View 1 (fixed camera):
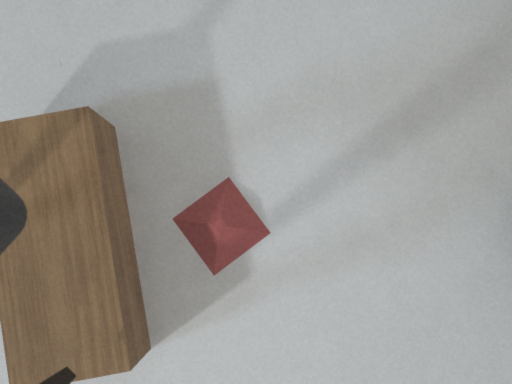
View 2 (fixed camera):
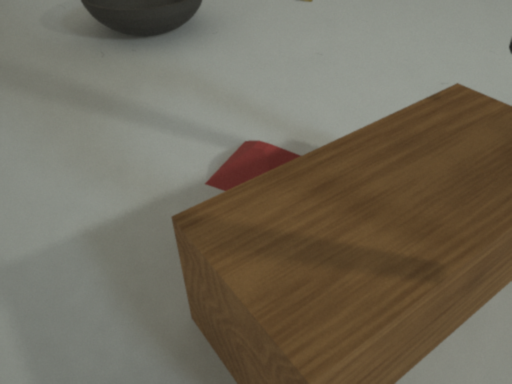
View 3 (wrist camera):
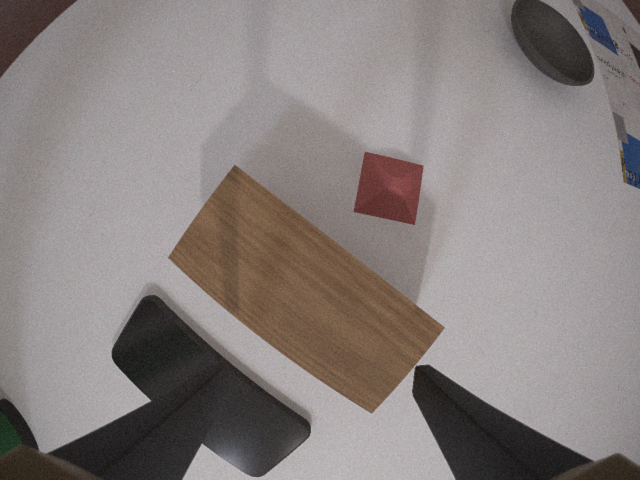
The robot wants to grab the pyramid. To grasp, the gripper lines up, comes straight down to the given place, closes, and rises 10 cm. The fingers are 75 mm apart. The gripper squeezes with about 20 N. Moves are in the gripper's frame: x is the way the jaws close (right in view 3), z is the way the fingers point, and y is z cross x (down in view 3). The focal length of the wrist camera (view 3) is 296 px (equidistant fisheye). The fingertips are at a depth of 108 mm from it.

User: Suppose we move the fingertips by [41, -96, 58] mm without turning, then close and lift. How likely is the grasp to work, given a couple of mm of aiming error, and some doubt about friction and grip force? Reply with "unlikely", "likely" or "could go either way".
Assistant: unlikely

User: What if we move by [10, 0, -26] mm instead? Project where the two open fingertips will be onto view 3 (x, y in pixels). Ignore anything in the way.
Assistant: [234, 412] and [461, 407]
